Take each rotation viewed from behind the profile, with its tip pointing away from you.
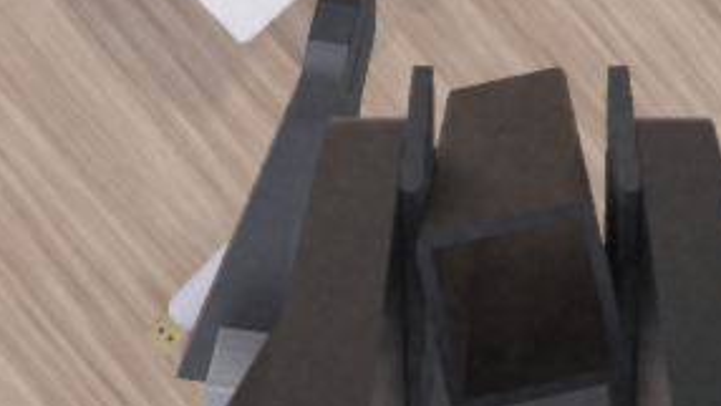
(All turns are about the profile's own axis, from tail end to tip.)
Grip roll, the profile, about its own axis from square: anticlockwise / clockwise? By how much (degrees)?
12° anticlockwise
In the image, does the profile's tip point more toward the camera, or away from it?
away
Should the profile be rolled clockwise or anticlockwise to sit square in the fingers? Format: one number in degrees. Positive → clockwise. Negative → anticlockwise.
12
